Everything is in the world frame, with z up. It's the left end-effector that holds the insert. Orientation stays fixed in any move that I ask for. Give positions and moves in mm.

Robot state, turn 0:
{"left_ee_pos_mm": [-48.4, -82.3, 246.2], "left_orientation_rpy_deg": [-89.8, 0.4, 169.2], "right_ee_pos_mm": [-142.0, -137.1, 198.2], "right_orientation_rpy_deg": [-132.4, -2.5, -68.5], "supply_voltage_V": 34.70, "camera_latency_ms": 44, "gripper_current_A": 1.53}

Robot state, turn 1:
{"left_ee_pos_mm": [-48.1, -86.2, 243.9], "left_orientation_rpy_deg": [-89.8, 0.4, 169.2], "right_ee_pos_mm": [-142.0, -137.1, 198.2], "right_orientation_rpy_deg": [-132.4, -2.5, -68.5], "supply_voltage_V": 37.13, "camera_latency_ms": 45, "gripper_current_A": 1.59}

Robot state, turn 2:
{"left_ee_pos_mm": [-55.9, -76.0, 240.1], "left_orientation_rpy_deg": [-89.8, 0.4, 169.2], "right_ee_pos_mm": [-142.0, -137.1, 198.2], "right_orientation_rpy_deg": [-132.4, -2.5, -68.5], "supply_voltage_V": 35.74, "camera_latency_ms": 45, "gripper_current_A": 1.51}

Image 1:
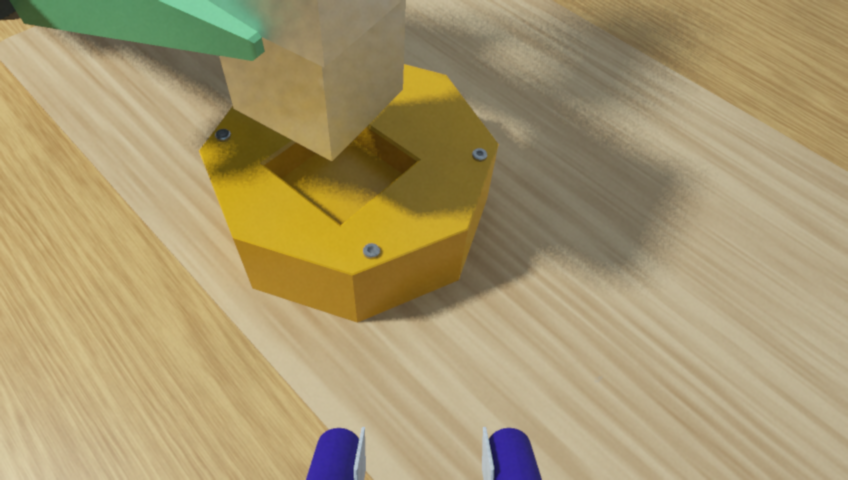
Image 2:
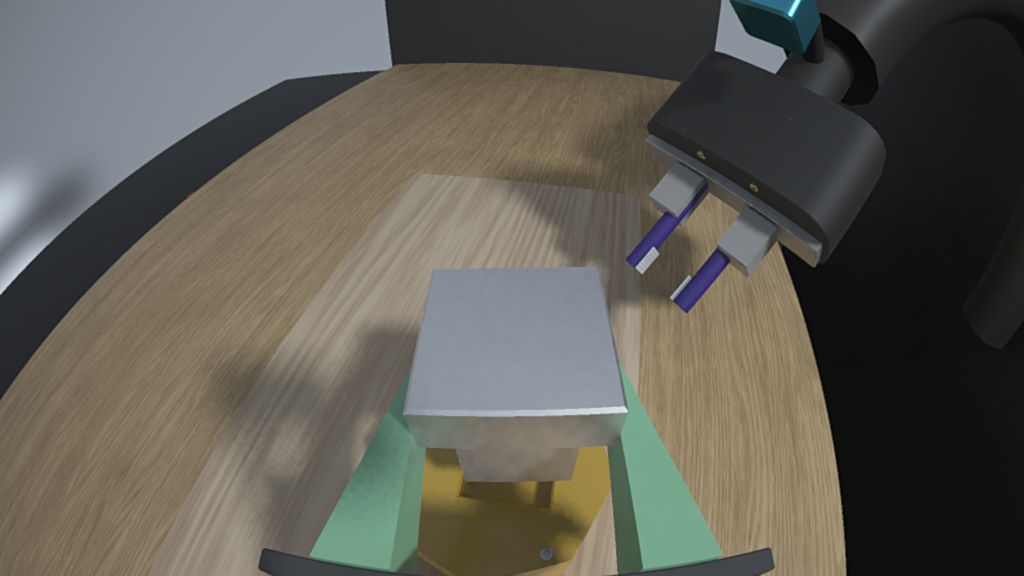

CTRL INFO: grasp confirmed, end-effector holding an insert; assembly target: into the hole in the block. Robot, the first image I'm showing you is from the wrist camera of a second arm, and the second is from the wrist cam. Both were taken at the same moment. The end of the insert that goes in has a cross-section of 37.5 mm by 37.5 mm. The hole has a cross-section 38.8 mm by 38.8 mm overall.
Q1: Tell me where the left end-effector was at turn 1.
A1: [-48.1, -86.2, 243.9]
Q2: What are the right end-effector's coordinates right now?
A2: [-142.0, -137.1, 198.2]
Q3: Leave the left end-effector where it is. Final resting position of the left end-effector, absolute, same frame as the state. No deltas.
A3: [-55.9, -76.0, 240.1]
